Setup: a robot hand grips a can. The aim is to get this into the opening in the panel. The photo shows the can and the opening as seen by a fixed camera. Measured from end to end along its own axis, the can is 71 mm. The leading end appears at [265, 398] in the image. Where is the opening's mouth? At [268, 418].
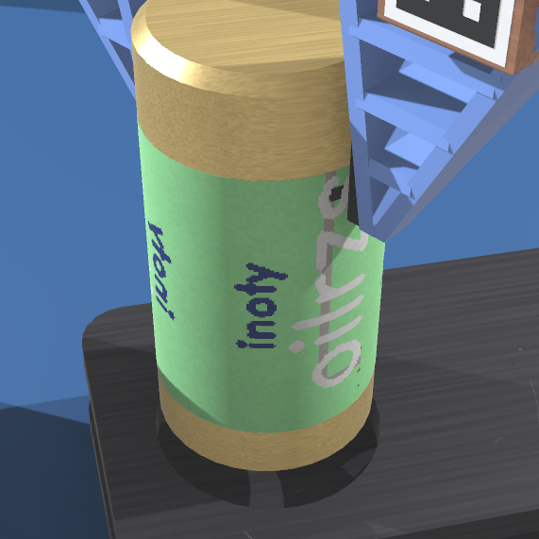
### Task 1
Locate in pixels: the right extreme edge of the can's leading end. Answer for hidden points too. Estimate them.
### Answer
[359, 400]
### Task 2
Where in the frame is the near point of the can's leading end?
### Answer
[262, 469]
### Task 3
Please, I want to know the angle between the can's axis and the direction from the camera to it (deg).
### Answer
44 degrees
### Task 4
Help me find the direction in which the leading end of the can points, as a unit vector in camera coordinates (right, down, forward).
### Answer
[0.00, 0.77, 0.64]
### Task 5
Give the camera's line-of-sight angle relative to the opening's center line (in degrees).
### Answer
42 degrees
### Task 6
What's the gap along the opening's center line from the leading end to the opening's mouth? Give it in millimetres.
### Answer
1.9 mm
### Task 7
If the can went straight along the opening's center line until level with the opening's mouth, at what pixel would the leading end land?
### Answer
[265, 406]
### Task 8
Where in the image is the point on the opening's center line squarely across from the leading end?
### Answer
[268, 411]
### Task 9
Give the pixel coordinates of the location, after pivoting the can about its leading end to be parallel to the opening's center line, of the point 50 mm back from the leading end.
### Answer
[276, 154]
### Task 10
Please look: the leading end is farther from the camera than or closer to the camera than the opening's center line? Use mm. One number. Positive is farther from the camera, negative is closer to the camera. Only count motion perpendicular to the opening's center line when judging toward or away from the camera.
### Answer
+2.8
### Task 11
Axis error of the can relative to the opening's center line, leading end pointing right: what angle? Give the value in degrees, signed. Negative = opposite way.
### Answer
+2
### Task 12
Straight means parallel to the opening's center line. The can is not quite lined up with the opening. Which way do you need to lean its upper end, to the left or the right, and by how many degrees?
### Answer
To the right, 2°
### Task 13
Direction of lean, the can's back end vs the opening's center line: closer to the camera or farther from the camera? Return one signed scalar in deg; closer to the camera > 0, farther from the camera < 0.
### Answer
-1
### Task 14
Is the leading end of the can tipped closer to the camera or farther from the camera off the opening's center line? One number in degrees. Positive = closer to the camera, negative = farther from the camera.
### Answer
+1
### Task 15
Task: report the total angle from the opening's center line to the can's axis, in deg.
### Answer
2 degrees
